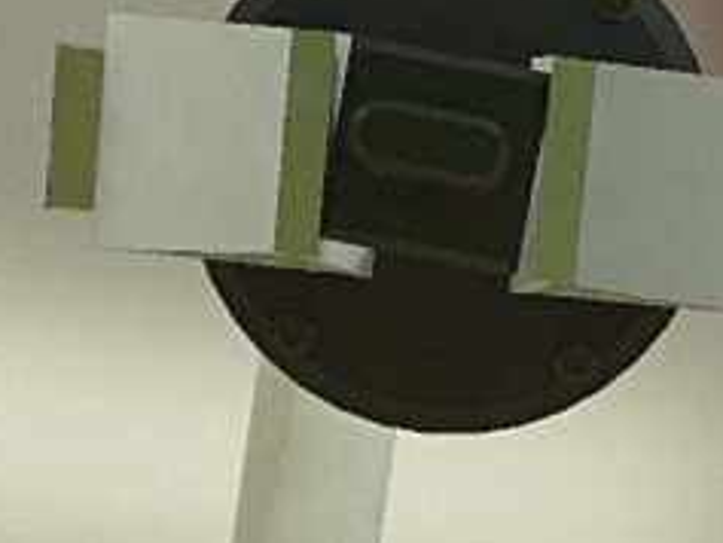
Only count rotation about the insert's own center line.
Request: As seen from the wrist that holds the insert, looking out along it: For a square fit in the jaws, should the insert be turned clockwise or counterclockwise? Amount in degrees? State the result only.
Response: clockwise, 5 degrees
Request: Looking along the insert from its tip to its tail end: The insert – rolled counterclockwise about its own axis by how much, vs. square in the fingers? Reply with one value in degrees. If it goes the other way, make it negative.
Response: -5
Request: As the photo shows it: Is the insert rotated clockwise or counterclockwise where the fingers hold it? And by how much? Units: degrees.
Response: clockwise, 5 degrees
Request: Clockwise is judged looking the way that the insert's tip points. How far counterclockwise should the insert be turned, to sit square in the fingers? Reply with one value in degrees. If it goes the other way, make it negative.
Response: -5
